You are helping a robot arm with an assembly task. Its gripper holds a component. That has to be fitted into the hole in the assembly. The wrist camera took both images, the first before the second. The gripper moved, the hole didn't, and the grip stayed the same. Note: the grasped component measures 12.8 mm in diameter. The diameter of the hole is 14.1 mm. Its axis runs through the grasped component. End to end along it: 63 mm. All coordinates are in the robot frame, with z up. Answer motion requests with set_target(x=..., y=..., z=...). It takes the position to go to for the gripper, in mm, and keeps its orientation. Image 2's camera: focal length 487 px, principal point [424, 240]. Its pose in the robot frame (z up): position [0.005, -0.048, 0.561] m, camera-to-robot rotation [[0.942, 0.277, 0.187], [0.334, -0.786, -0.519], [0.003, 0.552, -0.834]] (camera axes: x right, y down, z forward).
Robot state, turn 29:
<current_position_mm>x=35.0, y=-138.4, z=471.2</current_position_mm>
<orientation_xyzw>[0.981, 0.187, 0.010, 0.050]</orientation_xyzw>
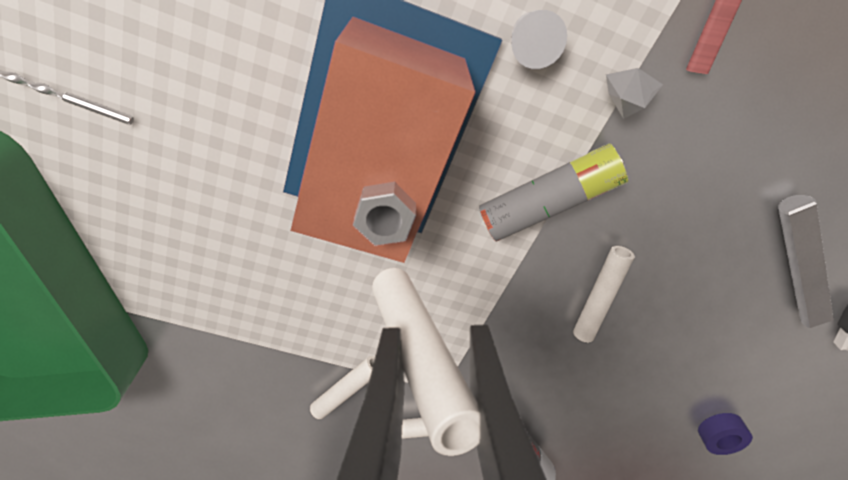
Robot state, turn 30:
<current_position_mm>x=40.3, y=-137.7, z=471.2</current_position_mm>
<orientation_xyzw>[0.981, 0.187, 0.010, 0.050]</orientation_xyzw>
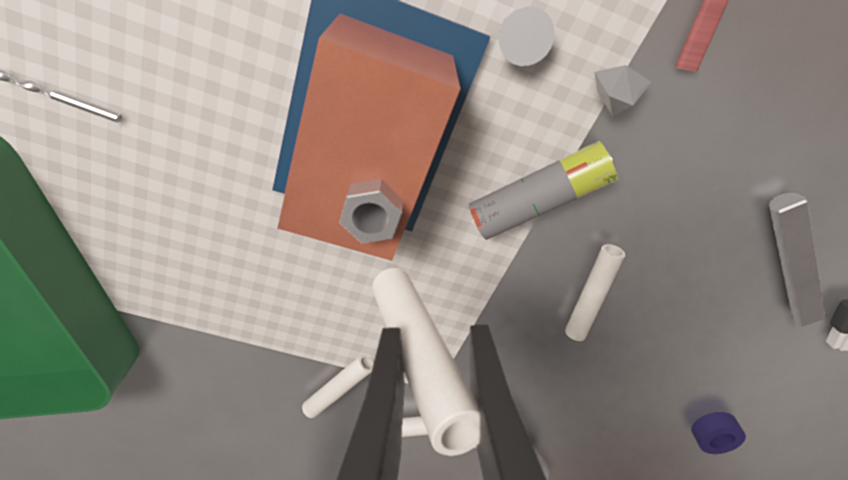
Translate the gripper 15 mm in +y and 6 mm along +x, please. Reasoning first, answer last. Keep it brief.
Now at x=40.3, y=-137.7, z=471.2
Move by x=6.0, y=15.0, z=0.0
x: 40.3 + 6.0 = 46.3
y: -137.7 + 15.0 = -122.7
z: 471.2 + 0.0 = 471.2
Answer: set_target(x=46.3, y=-122.7, z=471.2)
